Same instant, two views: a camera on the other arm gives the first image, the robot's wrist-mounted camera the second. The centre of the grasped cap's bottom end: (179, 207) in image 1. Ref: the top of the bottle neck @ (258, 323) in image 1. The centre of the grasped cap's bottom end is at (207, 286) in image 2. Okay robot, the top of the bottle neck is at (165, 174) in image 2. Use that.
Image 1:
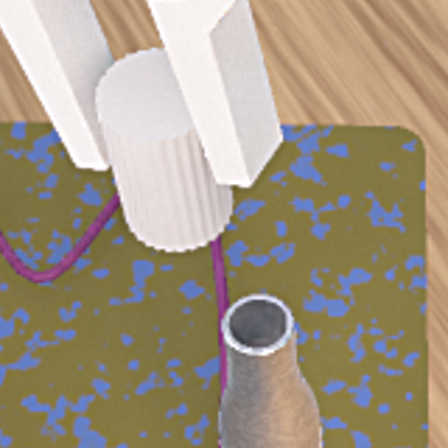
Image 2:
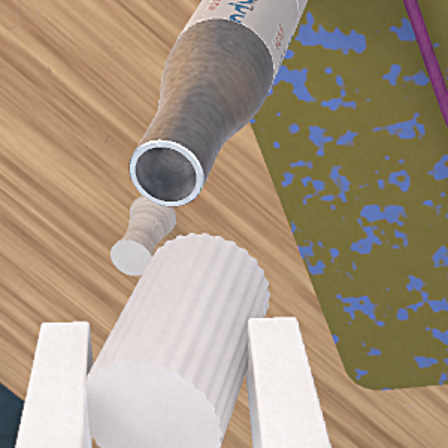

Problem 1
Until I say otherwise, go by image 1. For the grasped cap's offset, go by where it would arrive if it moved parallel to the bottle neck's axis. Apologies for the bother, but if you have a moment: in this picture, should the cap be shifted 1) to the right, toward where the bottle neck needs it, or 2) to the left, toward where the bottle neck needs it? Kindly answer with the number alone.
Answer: 1

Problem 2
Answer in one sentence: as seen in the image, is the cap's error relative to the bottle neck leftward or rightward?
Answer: Its error is leftward.

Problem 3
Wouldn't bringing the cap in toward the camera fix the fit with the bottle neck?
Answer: Yes

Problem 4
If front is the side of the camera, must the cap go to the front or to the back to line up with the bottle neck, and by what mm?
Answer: To the front, 8.2 mm.

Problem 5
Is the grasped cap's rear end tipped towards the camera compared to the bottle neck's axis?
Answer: Yes

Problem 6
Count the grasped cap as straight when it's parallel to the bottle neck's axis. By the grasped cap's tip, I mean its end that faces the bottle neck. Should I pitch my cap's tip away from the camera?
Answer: No.
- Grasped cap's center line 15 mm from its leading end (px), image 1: (167, 149)
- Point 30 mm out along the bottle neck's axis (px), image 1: (246, 219)
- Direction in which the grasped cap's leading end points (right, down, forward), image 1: [0.03, 0.49, 0.87]
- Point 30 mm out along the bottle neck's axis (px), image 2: (107, 284)
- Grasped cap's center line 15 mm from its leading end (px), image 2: (178, 352)
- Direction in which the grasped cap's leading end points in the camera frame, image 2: [0.31, -0.50, 0.81]
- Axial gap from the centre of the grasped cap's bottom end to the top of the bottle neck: 25.2 mm
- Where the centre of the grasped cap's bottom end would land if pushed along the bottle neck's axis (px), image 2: (244, 192)
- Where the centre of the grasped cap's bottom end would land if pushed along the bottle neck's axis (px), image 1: (195, 294)
